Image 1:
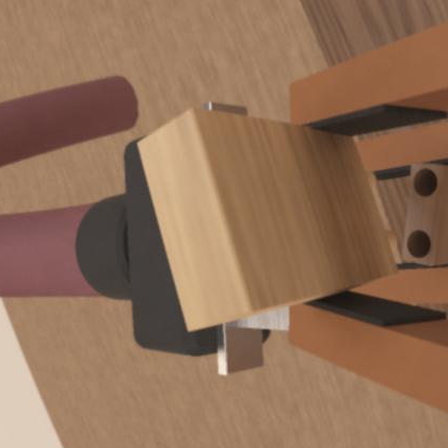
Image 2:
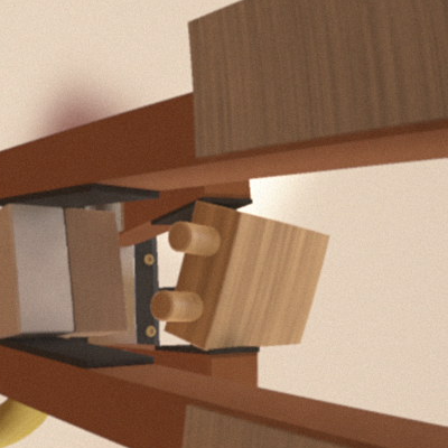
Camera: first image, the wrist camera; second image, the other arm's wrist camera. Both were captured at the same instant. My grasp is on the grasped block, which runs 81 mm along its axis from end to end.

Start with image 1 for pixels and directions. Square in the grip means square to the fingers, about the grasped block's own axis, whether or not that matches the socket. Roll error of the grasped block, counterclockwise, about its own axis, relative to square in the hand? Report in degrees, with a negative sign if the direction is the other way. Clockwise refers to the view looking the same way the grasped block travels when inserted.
20.4
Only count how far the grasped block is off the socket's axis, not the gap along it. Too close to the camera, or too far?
Too far.
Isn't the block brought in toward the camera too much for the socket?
No
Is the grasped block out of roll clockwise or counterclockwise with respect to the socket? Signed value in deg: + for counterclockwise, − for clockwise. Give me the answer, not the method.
27.1
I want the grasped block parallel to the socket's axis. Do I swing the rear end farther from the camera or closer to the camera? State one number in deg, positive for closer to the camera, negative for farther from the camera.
-9.8
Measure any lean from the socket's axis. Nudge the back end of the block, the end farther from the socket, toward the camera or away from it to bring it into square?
Away from it
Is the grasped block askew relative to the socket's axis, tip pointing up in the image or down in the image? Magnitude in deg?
up, 1.1°
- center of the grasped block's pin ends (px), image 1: [375, 211]
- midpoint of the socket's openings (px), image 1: [422, 213]
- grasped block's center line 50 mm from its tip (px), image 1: [281, 216]
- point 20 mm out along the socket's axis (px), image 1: [386, 213]
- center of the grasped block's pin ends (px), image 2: [169, 271]
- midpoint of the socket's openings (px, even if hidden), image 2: [109, 274]
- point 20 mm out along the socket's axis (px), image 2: [164, 276]
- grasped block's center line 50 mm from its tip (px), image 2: [258, 279]
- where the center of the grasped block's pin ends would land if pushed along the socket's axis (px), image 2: [126, 270]
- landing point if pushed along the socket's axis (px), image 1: [402, 211]
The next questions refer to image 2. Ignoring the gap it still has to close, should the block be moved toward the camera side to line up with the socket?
No
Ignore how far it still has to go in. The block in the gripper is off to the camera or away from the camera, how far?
To the camera, 7.3 mm.
